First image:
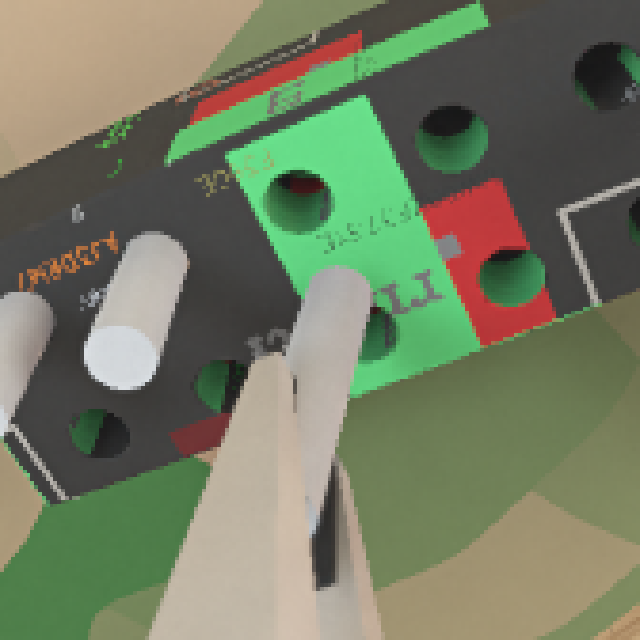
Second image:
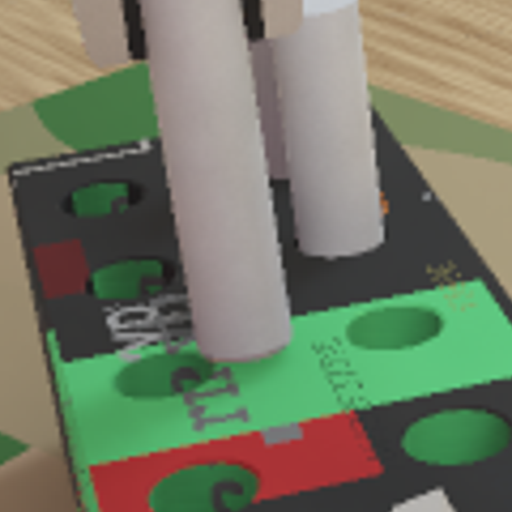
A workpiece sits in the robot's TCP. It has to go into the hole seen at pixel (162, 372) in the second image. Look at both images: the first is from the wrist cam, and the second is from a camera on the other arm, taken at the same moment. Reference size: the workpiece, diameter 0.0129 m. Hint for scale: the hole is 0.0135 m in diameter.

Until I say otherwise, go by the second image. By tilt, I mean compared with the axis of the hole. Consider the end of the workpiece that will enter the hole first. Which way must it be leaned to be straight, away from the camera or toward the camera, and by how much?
Away from the camera, 8°
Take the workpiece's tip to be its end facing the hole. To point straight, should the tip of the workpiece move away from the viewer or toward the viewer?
away
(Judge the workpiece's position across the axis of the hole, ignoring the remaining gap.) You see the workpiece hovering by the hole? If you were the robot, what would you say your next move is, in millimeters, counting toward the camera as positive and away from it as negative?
+1.5 mm
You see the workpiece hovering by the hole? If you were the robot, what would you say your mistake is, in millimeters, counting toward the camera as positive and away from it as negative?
-1.5 mm
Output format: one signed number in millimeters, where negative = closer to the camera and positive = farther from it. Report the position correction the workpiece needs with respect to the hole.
-1.5
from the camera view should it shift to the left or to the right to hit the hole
to the left
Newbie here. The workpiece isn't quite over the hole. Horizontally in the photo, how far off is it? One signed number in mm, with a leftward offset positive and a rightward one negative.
-11.5 mm
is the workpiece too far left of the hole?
no
